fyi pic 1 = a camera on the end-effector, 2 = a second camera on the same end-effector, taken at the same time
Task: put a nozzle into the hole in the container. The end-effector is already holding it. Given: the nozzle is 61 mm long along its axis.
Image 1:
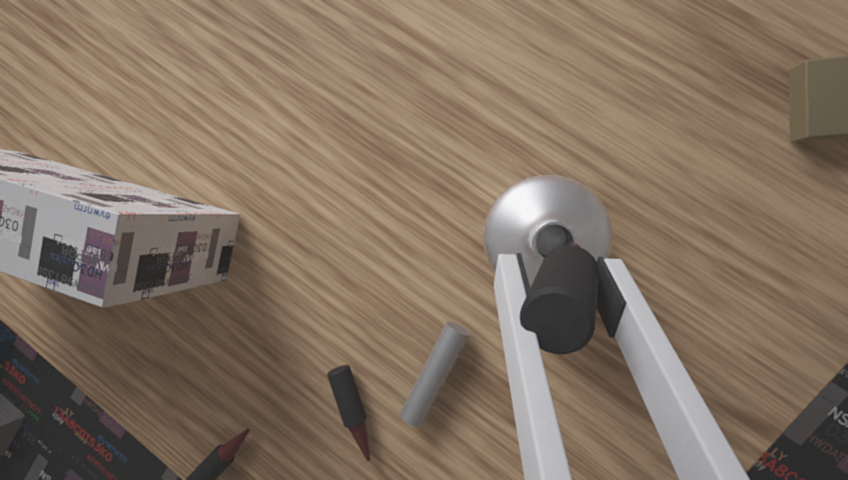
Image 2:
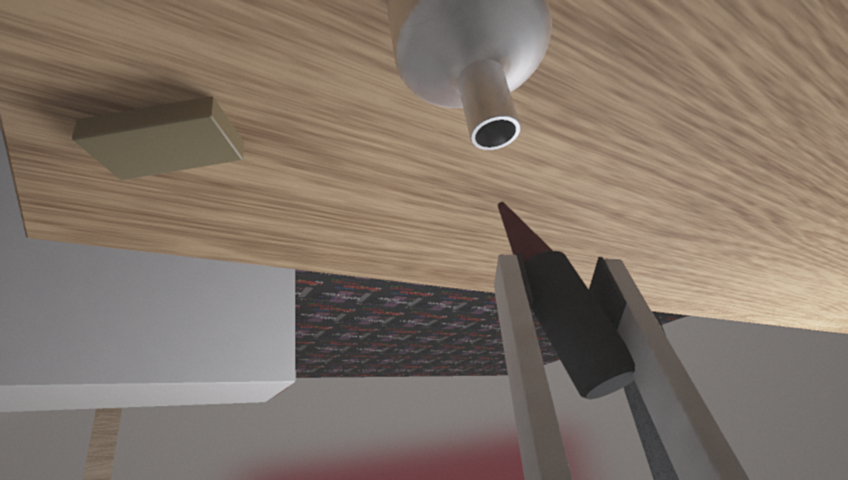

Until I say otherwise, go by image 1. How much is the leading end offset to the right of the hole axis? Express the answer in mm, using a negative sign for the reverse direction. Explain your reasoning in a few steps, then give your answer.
Leading end at [576, 247], hole at [554, 242]
Gap along the axis ≈ 27.3 mm
Pushed straight in, it lands at [565, 242]
Its miss has a component of 11.1 px to the right
Scale that way ≈ 2.7 px/mm
Offset = 11.1 / 2.7 = 4.1 mm
So: 4.1
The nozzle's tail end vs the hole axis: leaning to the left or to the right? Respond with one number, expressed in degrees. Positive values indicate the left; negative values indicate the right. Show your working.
Leading end at [576, 247]
50 mm back along its center line: [560, 303]
If it were straight, that would be at [609, 263]
The difference has a component of 46.1 px to the left
At about 4.74 px/mm, that's 46.1 / 4.74 = 9.7 mm
Its tail end leans asin(9.7 / 50) = 11° that way, so its leading end points to the right
So: 11
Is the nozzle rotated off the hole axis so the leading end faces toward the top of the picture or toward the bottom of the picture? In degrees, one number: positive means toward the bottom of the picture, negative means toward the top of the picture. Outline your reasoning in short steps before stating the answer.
Leading end at [576, 247]
50 mm back along its center line: [560, 303]
If it were straight, that would be at [609, 263]
The difference has a component of 43.5 px toward the bottom of the picture
At about 4.45 px/mm, that's 43.5 / 4.45 = 9.8 mm
Its tail end leans asin(9.8 / 50) = 11° that way, so its leading end points toward the top of the picture
So: -11
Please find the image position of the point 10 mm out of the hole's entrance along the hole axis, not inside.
[557, 244]
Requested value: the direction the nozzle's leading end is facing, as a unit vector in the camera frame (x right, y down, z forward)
[0.39, -0.25, 0.89]
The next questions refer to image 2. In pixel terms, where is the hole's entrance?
[495, 134]
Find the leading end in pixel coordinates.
[500, 204]
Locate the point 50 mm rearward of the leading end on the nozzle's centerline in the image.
[587, 344]
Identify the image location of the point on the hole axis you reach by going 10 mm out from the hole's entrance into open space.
[501, 157]
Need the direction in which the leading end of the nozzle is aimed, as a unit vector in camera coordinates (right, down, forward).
[-0.31, -0.73, 0.61]
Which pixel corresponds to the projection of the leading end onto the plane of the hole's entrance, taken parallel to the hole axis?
[483, 136]
